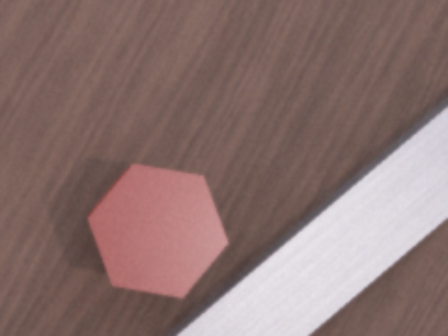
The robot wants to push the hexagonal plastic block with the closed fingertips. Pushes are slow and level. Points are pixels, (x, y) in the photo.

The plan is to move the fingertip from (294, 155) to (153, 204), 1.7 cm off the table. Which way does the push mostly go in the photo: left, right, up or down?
left

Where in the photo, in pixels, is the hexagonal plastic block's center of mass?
(152, 227)

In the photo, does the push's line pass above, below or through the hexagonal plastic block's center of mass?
Above it

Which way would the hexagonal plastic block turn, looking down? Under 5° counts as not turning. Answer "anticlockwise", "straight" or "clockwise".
anticlockwise
